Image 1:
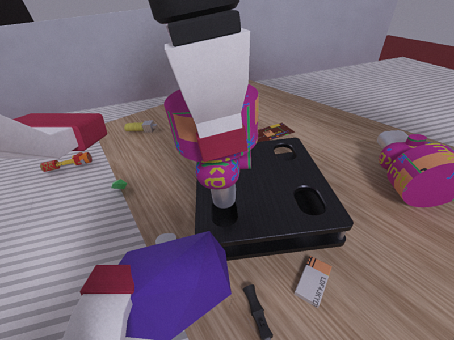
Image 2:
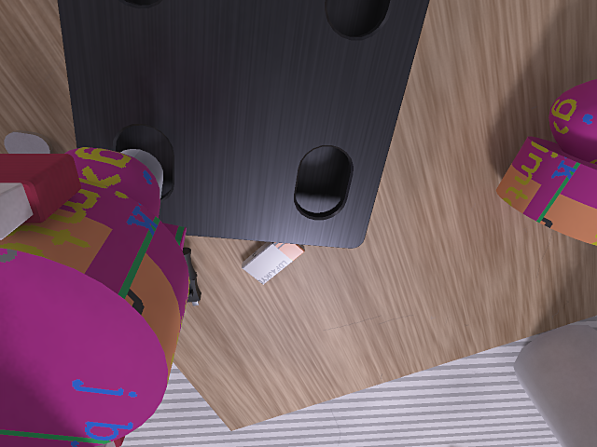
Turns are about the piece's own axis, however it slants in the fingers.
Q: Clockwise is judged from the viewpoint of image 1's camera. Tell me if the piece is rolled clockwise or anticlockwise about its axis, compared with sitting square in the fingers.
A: clockwise
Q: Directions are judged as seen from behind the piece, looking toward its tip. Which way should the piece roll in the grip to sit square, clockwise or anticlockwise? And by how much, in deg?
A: anticlockwise, 15.8°
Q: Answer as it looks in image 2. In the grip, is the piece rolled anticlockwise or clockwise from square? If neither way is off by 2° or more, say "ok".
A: clockwise
